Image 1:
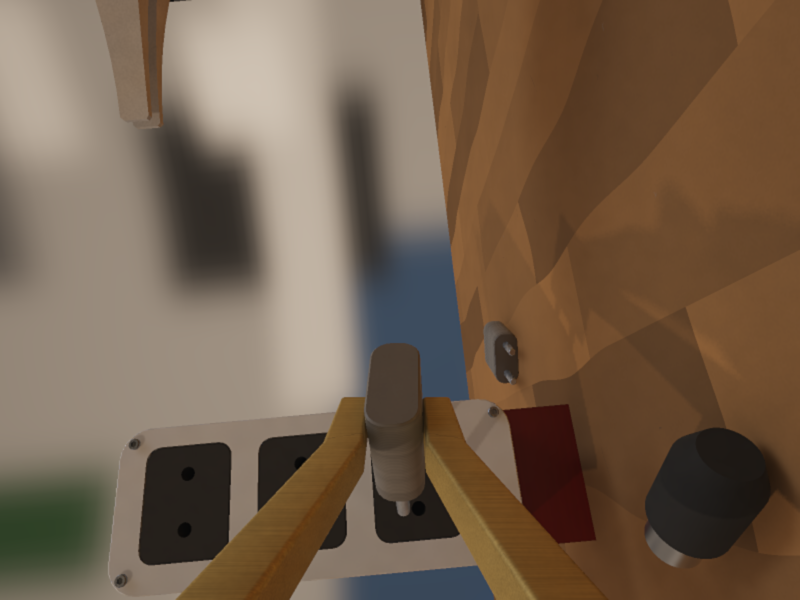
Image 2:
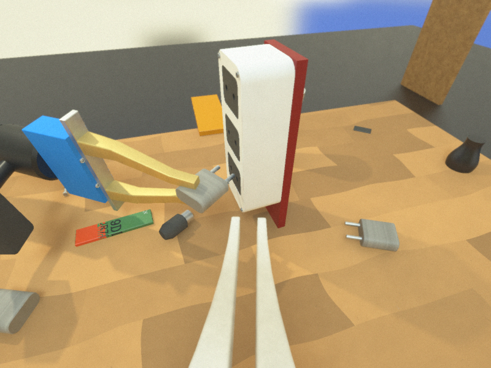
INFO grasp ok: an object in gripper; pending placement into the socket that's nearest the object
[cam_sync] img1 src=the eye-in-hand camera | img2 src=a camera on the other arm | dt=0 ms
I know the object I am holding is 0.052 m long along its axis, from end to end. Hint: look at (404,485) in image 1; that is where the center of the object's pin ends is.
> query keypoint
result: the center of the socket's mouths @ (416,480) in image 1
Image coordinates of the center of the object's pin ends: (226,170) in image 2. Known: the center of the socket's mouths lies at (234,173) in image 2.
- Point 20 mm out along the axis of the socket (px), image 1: (416,479)
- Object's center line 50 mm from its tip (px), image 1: (393,384)
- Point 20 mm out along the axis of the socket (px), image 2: (214,177)
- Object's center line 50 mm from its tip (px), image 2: (190,199)
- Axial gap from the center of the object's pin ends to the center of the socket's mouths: 7.5 mm
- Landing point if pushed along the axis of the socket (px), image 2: (233,169)
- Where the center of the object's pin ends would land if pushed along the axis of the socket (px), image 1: (404,485)

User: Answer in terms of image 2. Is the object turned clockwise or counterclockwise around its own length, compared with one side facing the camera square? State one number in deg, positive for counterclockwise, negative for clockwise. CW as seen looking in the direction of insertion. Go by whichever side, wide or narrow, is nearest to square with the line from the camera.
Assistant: 35

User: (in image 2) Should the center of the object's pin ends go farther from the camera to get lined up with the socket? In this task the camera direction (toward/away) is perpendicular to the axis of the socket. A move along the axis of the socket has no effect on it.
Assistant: Yes

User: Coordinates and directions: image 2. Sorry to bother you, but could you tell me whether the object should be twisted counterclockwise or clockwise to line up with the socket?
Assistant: Counterclockwise

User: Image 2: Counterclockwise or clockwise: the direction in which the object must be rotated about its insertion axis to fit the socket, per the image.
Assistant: counterclockwise

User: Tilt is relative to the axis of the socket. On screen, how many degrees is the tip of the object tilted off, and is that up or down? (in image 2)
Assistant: 21°, up

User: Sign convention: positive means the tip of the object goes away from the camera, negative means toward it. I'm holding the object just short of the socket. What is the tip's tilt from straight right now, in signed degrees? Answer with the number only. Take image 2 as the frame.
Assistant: 27

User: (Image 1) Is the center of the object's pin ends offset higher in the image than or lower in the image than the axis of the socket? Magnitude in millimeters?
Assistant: Lower, 1.9 mm

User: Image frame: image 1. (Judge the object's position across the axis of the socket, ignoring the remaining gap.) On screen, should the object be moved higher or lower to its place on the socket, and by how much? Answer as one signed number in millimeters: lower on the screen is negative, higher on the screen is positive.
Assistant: +1.9 mm
